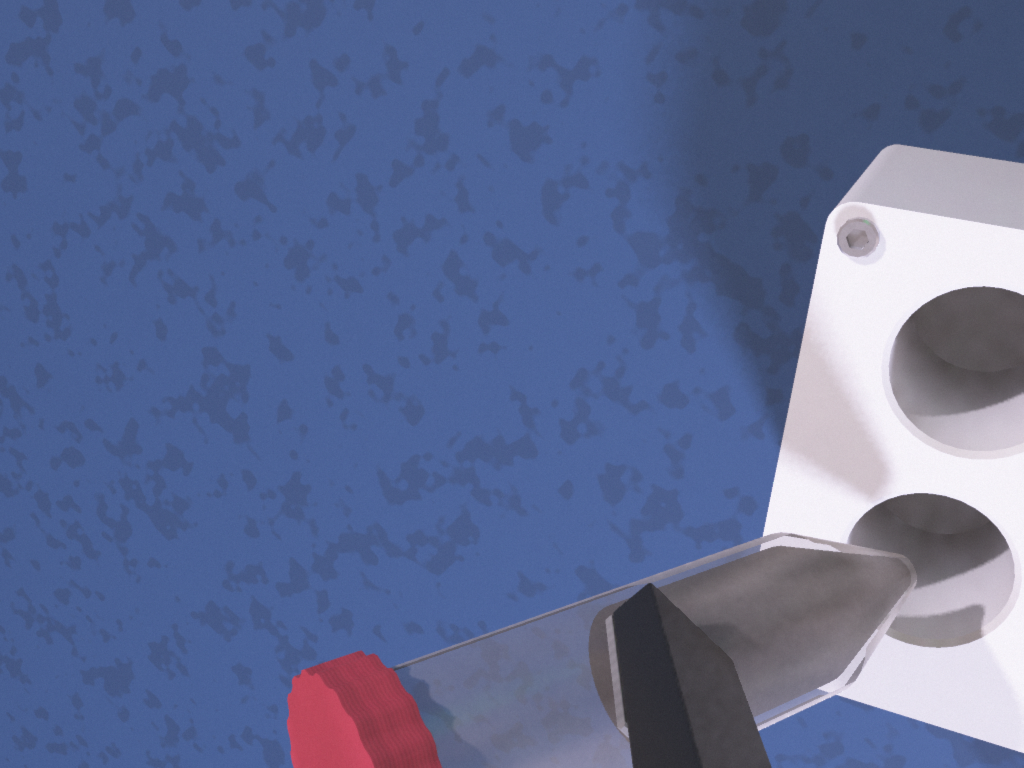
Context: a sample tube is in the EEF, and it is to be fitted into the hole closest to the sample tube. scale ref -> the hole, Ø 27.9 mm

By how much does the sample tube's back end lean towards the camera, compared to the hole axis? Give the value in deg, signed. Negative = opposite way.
-2
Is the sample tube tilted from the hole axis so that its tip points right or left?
right
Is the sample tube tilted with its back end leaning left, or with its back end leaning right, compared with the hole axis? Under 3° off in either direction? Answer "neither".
left
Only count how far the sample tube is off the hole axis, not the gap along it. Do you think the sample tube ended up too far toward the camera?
Yes
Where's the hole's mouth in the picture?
[926, 570]
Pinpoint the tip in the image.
[900, 572]
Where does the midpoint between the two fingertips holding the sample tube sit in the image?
[528, 754]
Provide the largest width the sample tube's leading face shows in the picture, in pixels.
41 px
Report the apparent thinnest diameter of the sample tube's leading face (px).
28 px
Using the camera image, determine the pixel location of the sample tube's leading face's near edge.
[903, 555]
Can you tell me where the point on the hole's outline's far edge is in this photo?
[913, 639]
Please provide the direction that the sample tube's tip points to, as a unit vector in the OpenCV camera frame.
[0.84, -0.19, 0.51]
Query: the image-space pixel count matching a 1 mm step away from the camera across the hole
5.2
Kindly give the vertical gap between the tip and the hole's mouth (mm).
9.5 mm
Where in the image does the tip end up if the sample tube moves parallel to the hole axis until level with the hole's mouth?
[905, 547]
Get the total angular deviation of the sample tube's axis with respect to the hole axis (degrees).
35°
